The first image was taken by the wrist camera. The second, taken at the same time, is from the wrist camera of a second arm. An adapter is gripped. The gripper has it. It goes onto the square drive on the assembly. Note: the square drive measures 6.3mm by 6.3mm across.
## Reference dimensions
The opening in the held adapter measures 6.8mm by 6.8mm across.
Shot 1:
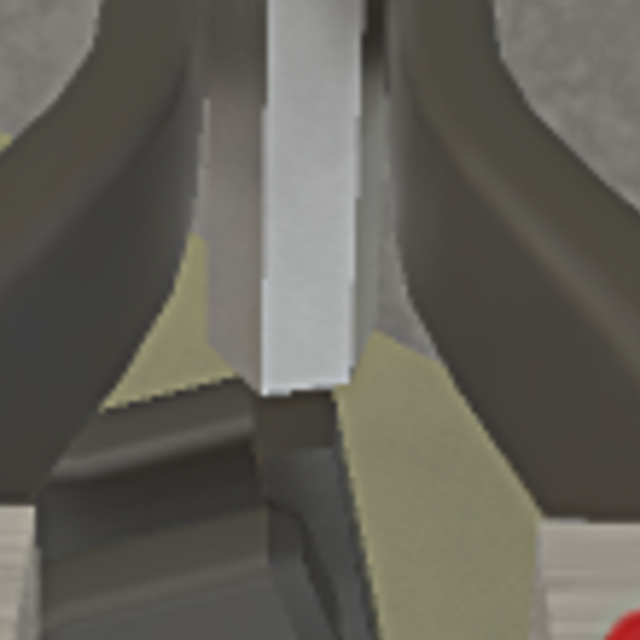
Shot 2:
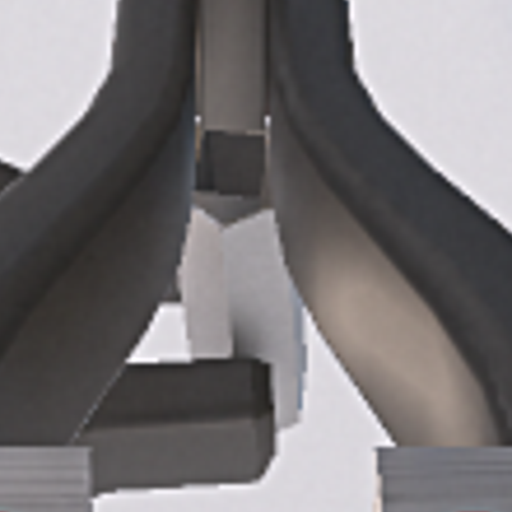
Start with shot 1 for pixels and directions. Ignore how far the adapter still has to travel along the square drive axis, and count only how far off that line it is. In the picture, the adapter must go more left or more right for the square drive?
More left

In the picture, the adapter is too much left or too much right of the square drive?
Too much right

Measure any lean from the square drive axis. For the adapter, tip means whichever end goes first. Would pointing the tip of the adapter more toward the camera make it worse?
Yes

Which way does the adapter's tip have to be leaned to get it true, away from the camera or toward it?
Away

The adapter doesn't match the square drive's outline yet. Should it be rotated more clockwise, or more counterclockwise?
It should be rotated more clockwise.

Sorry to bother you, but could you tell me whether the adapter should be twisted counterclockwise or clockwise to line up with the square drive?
Clockwise

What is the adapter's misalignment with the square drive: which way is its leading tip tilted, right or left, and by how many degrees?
Left, 10 degrees
